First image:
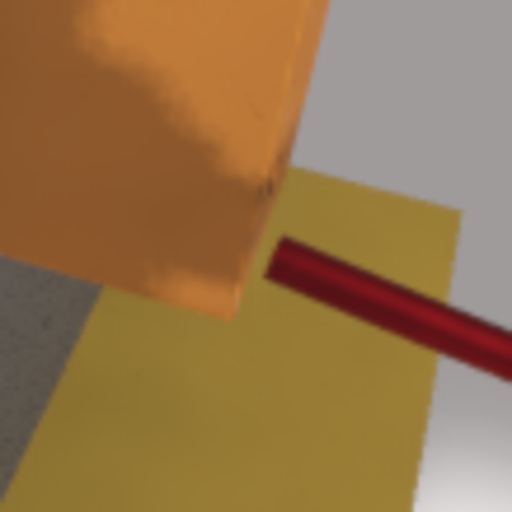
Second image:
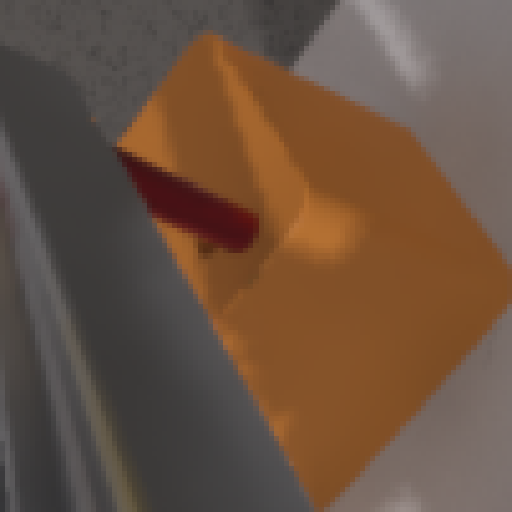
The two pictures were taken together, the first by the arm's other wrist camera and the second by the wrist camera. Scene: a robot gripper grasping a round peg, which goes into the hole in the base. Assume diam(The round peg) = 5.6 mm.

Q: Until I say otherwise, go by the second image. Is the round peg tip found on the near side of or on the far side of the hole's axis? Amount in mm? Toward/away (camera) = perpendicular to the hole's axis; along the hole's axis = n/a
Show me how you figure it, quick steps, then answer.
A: The second image: tip at (241, 231), hole at (211, 233)
The first image: tip at (273, 256), hole at (272, 179)
Let g be the gap along the axis, d the offset away from the second image's camera, and s the offset downward in the second image
s ≈ -1.6 mm
In the second image it looks -3.3 mm out along the axis: 0.81 g + 0.59 d = -3.3
In the first image it looks 8.6 mm across the axis (down is positive): -0.81 d - 0.59 s = 8.6
Solving: g = 2.8 mm, d = -9.5 mm
Answer: Near side, 9.5 mm

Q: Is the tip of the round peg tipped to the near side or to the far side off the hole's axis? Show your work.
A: If it were straight, the round peg would be seen about 53° from end-on
It's seen about 44° from end-on
Its back end leans 53 - 44 = 9° to the near side, so its tip points to the far side
Answer: Far side
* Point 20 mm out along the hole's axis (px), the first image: (437, 223)
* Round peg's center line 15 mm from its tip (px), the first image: (394, 308)
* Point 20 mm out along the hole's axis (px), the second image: (88, 184)
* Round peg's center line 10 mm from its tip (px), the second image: (188, 207)
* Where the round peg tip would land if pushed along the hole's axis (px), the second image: (257, 238)
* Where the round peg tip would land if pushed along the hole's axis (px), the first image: (250, 250)

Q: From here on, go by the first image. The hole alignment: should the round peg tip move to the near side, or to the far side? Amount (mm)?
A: Far side, 4.1 mm

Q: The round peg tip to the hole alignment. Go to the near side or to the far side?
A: Far side

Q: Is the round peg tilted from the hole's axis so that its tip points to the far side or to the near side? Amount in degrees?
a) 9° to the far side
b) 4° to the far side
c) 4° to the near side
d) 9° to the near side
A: b

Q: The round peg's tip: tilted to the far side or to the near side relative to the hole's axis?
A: Far side

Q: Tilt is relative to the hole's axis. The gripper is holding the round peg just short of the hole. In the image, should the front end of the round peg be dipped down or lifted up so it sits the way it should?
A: down

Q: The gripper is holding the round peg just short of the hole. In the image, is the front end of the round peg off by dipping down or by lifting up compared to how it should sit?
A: up
